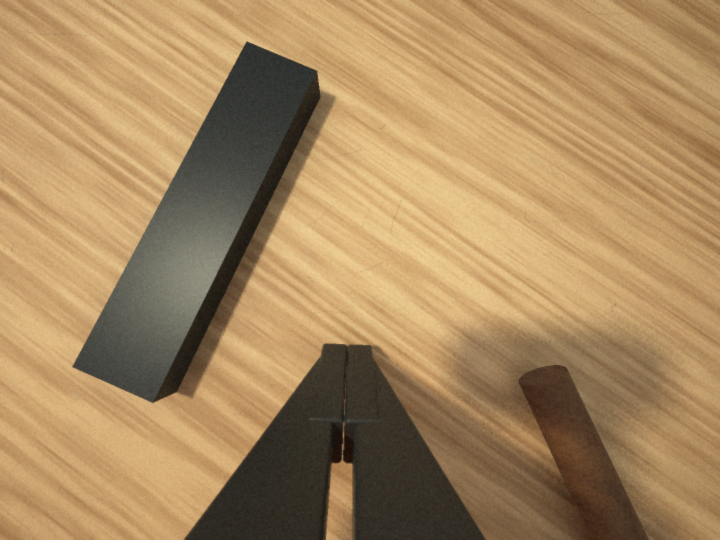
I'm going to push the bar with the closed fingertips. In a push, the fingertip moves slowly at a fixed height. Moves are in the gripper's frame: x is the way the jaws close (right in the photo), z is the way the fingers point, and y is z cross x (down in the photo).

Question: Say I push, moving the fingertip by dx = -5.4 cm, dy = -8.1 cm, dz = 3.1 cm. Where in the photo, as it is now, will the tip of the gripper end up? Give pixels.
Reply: (221, 132)

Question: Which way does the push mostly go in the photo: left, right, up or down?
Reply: up

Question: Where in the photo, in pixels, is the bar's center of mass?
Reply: (212, 214)

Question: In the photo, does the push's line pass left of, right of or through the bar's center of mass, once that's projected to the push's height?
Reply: Right of it

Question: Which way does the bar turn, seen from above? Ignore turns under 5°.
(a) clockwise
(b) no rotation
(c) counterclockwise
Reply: c
